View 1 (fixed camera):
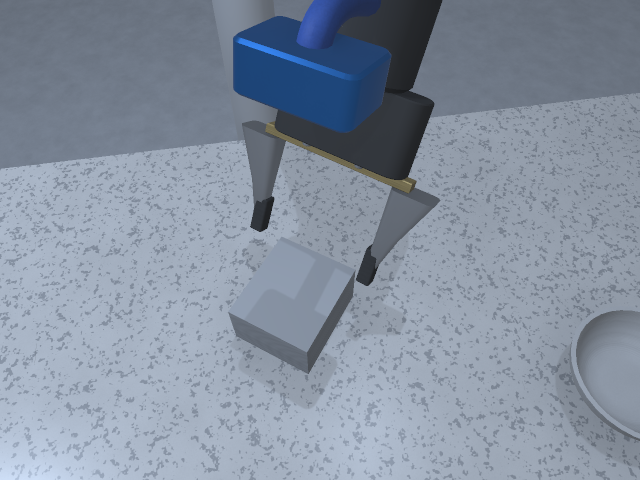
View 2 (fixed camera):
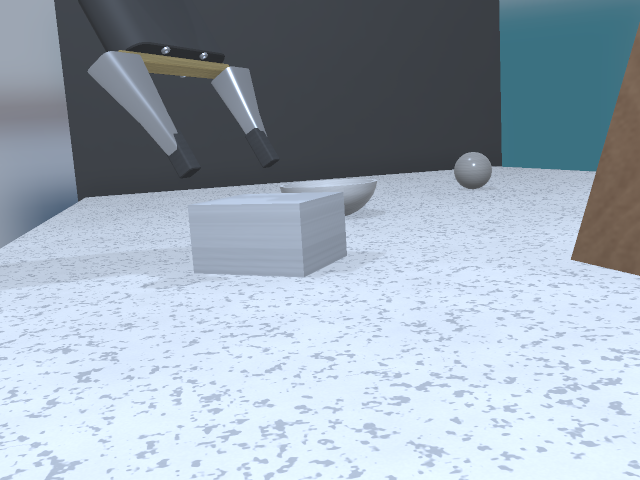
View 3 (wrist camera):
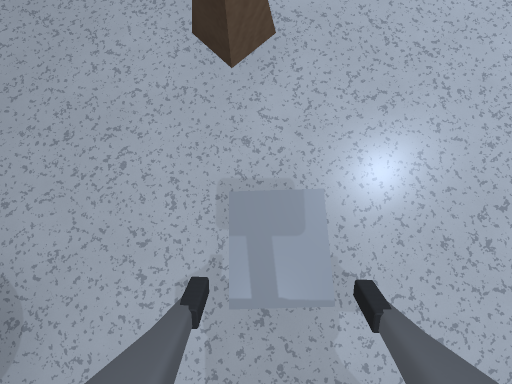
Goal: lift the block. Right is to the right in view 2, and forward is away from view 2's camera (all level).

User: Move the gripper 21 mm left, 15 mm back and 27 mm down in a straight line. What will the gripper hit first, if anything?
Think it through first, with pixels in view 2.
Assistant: Path of the gripper's tip: [235, 168] to [197, 220]
Height above the table: 55 mm to 28 mm
After 22 mm, a finger hits the block at [247, 194].
Answer: The block
